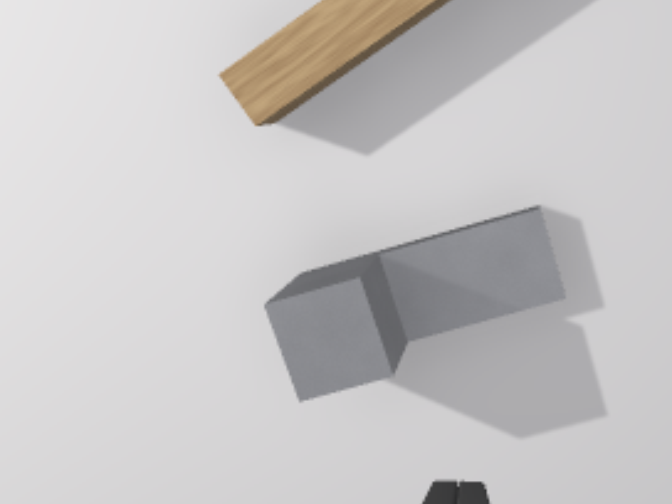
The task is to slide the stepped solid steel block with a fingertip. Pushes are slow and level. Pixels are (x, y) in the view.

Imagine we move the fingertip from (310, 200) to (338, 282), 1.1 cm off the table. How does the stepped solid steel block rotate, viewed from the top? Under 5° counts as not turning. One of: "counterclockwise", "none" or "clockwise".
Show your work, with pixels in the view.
In the view, it goes mostly down.
The center of mass is at (381, 307). Projected to the push's height, it's at (384, 302).
The push's line passes left of the center of mass.
Pushing down, left of the center of mass, turns it counterclockwise.
Answer: counterclockwise
